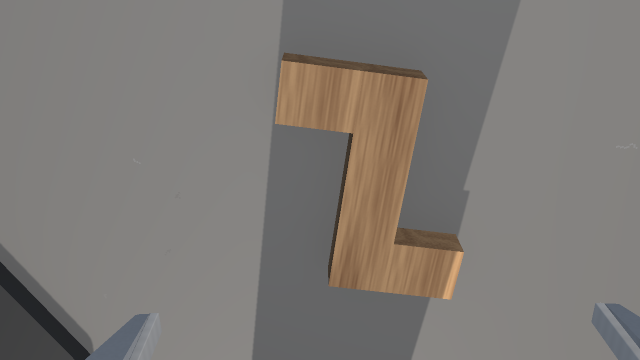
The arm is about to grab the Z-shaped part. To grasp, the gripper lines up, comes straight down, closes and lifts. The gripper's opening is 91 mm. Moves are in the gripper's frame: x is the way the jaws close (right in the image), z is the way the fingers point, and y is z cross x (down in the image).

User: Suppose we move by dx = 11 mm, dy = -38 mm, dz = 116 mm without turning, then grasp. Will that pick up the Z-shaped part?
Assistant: No.
